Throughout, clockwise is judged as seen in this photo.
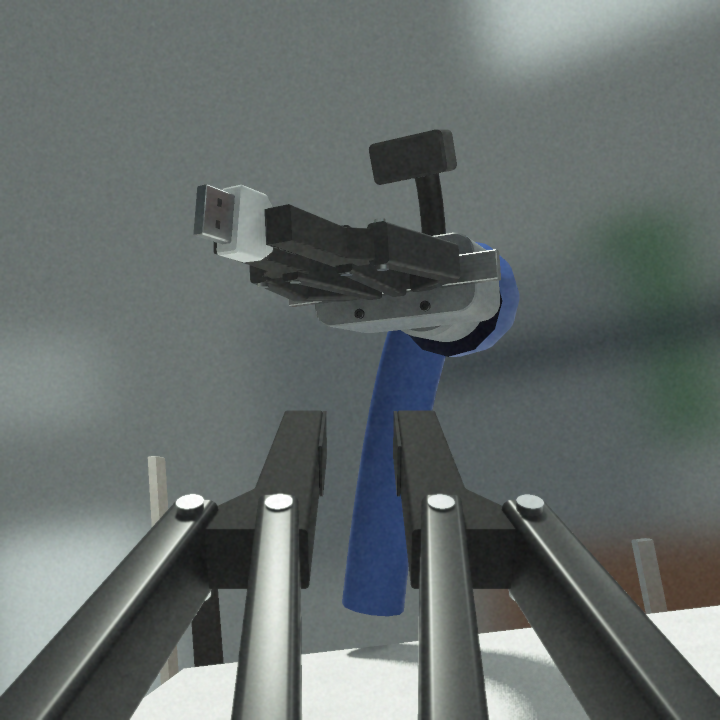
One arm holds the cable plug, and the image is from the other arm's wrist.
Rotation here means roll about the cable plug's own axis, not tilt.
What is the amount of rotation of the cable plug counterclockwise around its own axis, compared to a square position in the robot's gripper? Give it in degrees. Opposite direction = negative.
-6
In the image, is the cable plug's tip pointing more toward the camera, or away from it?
Toward
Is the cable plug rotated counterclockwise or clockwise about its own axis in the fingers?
Clockwise
